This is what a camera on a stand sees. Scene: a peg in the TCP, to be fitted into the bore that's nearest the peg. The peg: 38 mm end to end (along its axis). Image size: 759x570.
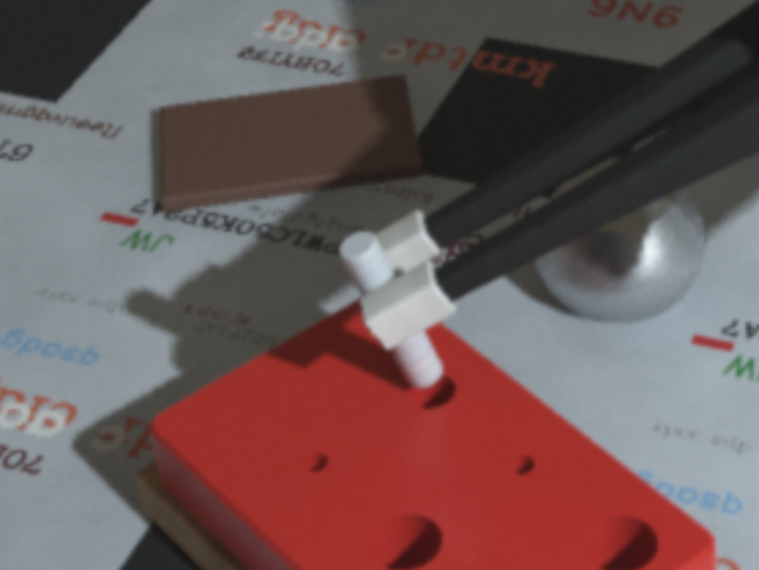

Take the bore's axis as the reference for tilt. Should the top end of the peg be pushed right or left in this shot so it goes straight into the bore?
Right.
